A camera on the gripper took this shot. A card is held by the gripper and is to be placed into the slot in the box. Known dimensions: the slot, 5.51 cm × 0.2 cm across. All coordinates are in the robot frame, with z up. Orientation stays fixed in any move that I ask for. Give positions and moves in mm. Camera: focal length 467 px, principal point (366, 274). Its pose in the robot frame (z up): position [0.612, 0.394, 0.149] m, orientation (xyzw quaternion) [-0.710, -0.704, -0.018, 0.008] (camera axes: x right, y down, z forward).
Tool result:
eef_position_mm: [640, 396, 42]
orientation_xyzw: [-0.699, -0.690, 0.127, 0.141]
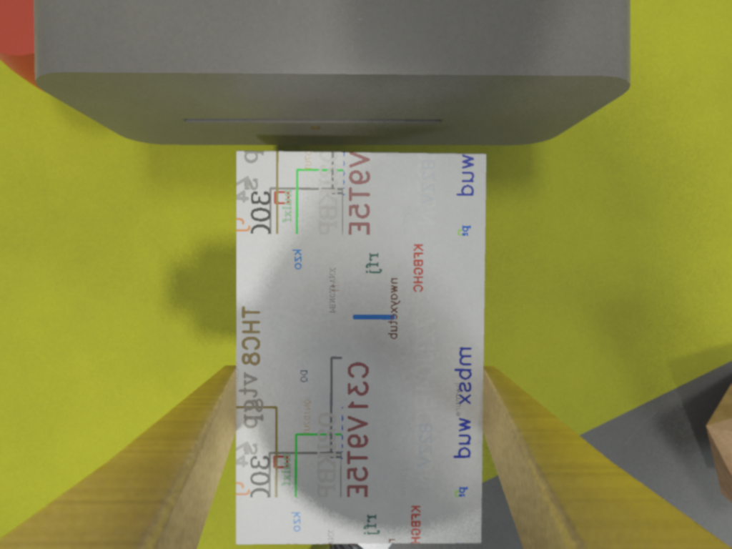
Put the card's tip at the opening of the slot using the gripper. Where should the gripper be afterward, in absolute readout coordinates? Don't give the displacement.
[633, 386, 42]

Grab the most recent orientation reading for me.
[-0.699, -0.690, 0.127, 0.141]

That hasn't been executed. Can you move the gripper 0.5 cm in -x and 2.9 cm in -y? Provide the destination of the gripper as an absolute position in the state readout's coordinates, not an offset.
[635, 367, 42]
